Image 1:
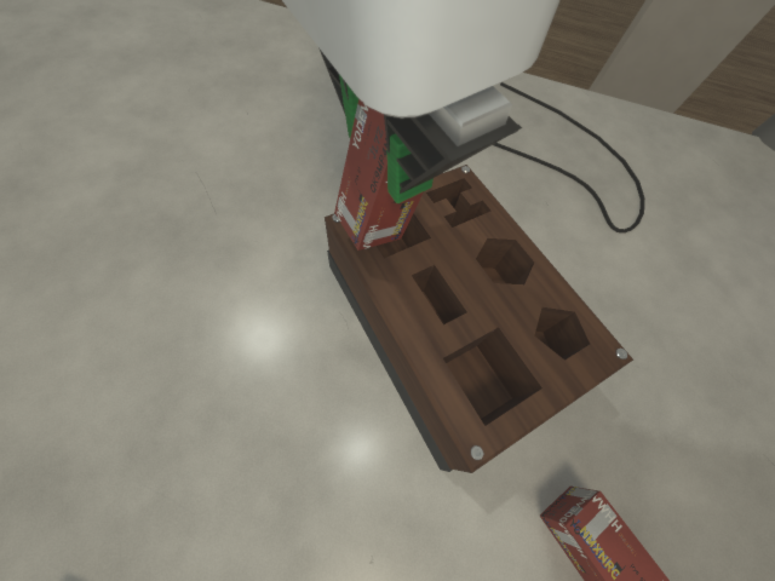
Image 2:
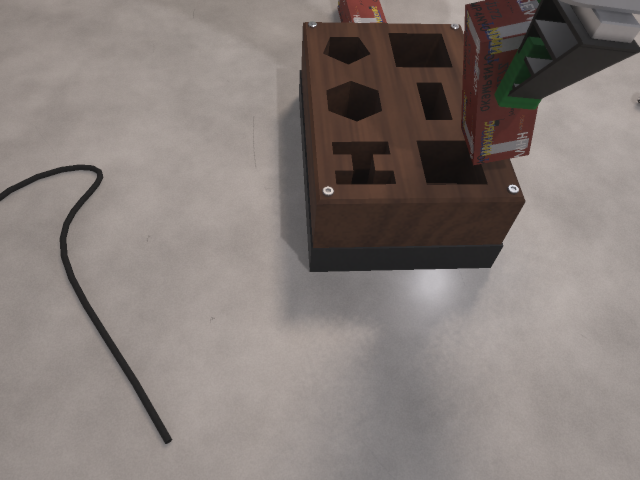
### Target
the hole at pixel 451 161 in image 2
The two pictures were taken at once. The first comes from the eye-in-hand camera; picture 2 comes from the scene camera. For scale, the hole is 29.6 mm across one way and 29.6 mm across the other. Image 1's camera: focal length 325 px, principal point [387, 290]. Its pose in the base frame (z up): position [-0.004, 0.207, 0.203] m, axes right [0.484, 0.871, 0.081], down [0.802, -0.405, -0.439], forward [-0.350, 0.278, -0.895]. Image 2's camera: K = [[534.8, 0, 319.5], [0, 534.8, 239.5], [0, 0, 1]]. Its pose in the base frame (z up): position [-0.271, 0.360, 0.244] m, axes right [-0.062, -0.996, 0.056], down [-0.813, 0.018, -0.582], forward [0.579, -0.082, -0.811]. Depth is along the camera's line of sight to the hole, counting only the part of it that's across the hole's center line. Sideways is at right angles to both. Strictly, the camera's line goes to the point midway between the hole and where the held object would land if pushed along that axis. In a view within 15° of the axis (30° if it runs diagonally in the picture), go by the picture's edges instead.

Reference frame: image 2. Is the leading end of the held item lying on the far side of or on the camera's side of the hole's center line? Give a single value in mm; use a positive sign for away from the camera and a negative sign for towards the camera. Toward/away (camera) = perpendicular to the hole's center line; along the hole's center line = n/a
9.2

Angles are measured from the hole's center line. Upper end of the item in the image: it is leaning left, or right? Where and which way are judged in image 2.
left

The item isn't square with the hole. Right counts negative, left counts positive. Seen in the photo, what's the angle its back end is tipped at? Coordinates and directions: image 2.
12°

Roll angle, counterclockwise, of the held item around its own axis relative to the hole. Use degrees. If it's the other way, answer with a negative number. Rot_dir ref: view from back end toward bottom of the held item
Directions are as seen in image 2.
1

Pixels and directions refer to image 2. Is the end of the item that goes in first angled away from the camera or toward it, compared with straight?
away

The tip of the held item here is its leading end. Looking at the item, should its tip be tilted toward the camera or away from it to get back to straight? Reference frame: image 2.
toward

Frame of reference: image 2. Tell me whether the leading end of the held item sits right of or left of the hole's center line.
right

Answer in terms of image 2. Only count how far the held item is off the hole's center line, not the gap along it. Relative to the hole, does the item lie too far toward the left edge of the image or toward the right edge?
It lies too far toward the right edge.

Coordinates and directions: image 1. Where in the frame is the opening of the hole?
[394, 227]

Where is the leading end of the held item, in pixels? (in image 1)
[367, 226]

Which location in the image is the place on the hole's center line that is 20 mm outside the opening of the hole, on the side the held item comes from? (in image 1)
[398, 203]

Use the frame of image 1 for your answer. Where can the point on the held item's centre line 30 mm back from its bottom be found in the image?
[384, 177]

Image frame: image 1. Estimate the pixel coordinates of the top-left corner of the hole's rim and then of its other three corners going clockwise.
[358, 217], [404, 200], [431, 238], [384, 258]

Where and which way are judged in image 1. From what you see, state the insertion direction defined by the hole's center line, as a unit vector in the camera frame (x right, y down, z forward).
[-0.08, 0.44, 0.89]

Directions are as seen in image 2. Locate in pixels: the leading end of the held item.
[493, 141]

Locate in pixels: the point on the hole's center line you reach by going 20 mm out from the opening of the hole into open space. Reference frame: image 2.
[462, 131]

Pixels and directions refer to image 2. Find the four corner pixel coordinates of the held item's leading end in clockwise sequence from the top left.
[460, 127], [513, 117], [528, 155], [473, 165]

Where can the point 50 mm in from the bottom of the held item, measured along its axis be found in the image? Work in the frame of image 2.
[503, 52]

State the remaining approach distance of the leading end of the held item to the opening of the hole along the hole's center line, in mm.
12.6 mm

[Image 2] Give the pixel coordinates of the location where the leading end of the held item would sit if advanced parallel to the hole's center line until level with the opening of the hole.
[485, 159]

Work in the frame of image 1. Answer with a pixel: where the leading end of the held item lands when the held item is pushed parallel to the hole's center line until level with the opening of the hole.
[367, 240]

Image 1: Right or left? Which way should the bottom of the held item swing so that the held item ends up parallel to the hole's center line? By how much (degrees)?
right, 11°

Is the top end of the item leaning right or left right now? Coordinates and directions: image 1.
Right
